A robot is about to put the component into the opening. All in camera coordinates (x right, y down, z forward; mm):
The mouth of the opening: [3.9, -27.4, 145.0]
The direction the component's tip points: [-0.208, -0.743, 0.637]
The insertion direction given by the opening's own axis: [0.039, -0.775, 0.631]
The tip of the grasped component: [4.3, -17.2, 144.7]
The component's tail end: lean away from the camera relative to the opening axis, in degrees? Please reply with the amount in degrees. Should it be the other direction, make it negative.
-1.5
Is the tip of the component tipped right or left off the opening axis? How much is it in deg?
14.2° left
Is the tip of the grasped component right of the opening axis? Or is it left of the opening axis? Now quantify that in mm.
0.7 mm right
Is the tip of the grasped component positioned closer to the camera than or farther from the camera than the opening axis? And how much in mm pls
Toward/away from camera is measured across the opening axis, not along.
6.2 mm farther
